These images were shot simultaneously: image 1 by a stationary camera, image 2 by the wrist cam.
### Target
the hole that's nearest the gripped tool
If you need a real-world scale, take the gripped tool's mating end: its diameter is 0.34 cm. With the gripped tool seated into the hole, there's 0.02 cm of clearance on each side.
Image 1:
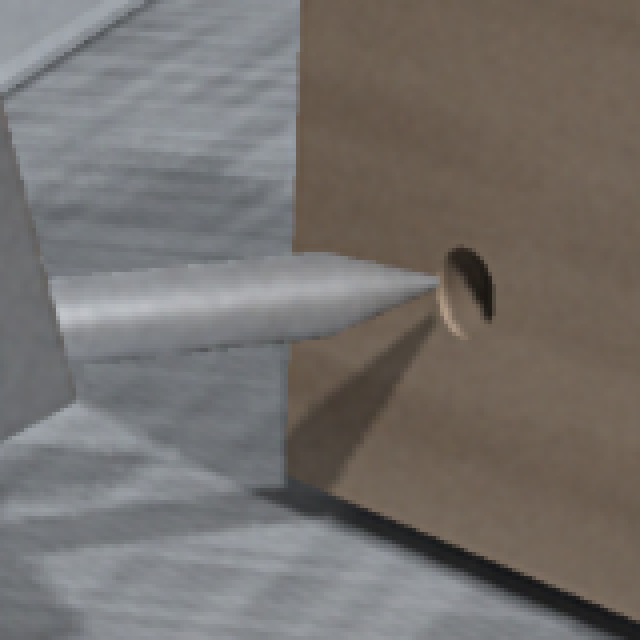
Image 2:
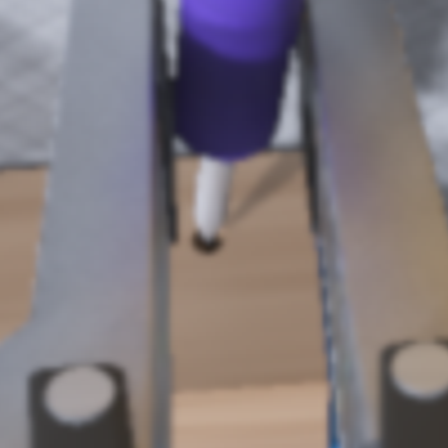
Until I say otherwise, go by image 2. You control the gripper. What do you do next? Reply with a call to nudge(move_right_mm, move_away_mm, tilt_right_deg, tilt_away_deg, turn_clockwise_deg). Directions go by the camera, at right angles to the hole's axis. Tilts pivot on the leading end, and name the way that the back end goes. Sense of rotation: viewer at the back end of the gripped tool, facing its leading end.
nudge(0.0, 0.6, -6, 1, 0)
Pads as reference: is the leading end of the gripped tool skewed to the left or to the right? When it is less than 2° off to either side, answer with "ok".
left
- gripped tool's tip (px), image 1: [436, 282]
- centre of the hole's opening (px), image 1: [465, 293]
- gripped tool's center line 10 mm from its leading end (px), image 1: [210, 306]
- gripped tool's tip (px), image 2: [208, 238]
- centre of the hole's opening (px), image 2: [208, 239]
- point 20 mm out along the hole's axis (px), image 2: [199, 142]
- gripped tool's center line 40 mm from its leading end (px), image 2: [237, 26]
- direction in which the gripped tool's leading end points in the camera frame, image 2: [-0.12, 0.57, 0.81]
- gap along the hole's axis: 1.5 mm
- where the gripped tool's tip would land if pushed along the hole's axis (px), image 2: [208, 244]
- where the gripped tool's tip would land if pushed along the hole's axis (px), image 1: [465, 277]
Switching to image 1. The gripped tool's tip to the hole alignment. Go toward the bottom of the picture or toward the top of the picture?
down
